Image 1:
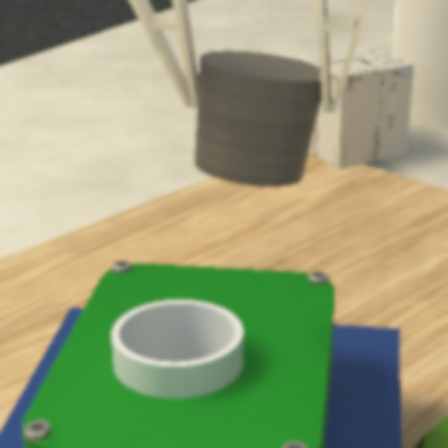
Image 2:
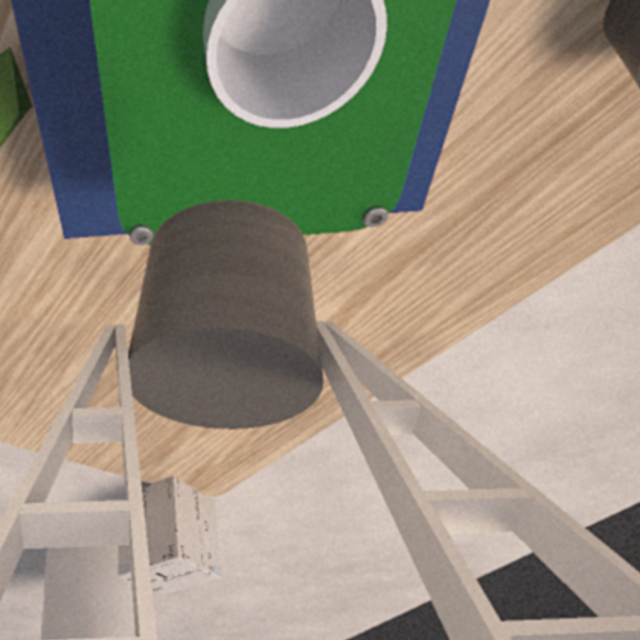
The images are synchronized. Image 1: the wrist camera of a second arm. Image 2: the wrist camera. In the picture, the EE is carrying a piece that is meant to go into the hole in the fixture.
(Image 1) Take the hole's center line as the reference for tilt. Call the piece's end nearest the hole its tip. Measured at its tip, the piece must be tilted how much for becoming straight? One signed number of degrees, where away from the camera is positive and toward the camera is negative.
+4°
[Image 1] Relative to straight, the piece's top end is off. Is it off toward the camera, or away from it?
away
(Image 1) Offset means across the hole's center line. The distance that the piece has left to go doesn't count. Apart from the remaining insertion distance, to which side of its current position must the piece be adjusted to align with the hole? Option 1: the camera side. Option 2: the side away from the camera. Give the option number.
1
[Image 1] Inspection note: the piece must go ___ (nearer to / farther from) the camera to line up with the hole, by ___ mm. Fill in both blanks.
Nearer to, 12.7 mm
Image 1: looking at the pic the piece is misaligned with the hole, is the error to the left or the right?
to the right
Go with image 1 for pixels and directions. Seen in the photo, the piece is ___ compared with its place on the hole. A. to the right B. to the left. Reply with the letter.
A
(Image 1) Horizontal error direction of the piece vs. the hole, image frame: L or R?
R
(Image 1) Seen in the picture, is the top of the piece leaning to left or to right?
right
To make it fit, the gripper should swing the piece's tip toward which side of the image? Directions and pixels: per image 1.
Right
